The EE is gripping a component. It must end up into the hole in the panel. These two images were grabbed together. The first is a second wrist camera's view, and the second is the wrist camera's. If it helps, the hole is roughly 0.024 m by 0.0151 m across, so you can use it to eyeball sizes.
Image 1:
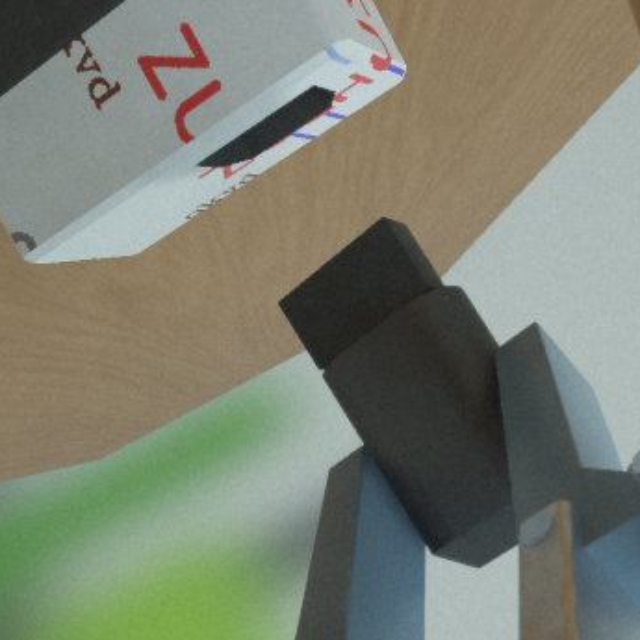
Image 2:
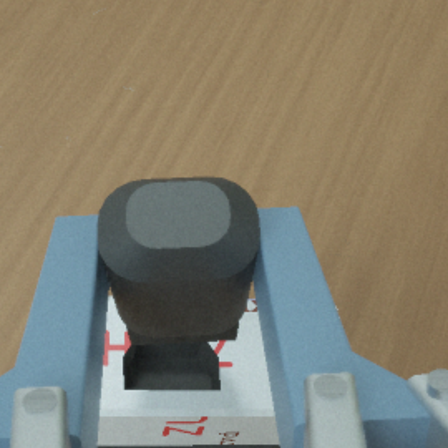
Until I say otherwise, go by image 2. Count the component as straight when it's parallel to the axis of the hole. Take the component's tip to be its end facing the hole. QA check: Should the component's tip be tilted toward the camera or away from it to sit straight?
The tip should be tilted 12° toward the camera.

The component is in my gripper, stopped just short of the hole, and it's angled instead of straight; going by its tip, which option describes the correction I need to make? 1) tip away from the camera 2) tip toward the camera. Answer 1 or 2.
2

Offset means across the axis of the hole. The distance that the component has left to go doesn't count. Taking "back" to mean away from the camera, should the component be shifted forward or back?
forward

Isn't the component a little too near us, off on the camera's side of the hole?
No

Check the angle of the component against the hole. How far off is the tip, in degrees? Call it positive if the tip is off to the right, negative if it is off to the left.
+5°

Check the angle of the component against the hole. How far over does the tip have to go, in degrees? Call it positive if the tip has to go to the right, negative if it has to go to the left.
-5°
